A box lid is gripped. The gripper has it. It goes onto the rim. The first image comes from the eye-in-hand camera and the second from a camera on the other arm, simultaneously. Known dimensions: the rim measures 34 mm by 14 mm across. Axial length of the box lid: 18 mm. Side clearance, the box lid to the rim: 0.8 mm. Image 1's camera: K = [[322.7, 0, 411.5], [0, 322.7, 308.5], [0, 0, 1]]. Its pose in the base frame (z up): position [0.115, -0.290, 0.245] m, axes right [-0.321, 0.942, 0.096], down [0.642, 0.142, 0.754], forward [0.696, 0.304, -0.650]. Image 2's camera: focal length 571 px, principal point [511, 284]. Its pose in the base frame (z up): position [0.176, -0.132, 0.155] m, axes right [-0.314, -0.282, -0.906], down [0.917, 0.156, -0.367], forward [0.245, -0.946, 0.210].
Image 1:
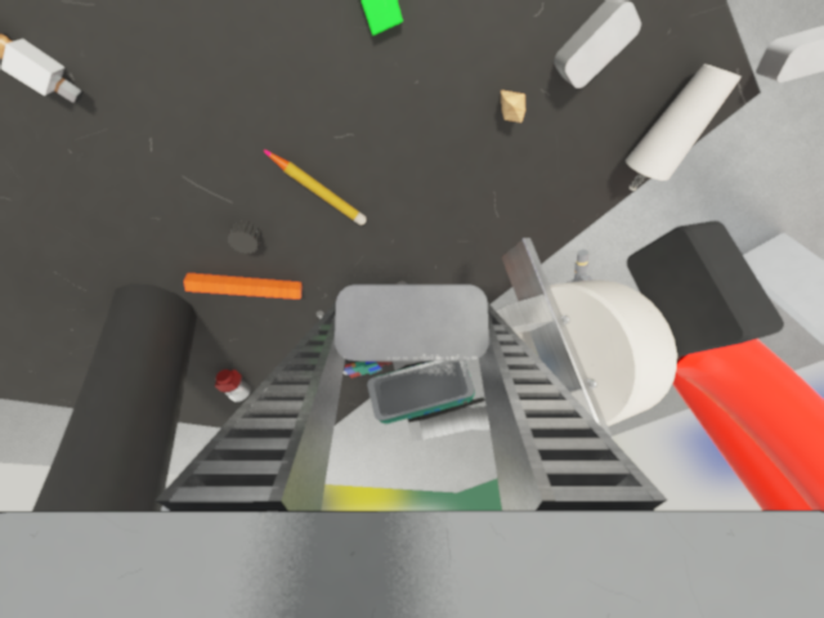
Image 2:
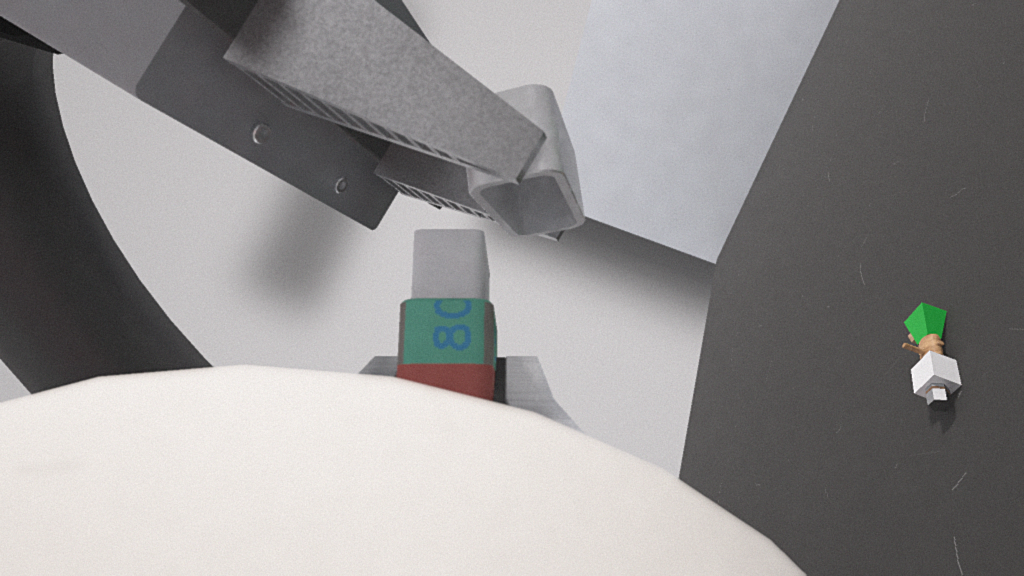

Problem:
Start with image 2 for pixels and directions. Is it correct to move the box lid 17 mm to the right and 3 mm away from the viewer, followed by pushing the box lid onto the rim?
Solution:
No. That move goes the wrong way. Tilt the box lid's tail end 7° to the right, pivoting on its leading end. Roll it 15° anticlockwise, as seen from its tail end. Move the box lid 17 mm to the left and 3 mm away from the viewer. Then guide it straight on.
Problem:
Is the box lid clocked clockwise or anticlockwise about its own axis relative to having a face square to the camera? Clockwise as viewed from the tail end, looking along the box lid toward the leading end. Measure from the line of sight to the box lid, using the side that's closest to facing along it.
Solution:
Clockwise
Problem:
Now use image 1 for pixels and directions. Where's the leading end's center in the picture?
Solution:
[411, 329]
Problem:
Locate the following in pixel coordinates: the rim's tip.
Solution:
[420, 387]
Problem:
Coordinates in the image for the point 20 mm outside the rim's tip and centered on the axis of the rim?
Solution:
[417, 383]
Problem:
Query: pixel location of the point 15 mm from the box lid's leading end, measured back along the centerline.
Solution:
[411, 323]
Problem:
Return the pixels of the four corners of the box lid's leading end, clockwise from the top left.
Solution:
[350, 299], [473, 299], [475, 361], [347, 361]
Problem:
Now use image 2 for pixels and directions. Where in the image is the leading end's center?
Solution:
[533, 209]
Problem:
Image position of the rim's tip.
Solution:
[456, 255]
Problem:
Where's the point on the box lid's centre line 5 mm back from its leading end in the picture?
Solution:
[530, 188]
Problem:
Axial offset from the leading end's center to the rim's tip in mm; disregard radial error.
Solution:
10 mm
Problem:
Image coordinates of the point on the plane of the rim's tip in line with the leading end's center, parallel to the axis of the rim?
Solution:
[533, 252]
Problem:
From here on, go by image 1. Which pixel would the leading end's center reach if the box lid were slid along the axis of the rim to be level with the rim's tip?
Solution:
[413, 336]
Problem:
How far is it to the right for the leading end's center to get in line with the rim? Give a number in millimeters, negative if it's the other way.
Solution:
2
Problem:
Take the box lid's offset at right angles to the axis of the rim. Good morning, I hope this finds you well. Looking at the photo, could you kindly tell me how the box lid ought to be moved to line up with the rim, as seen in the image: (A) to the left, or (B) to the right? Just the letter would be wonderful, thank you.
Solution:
B
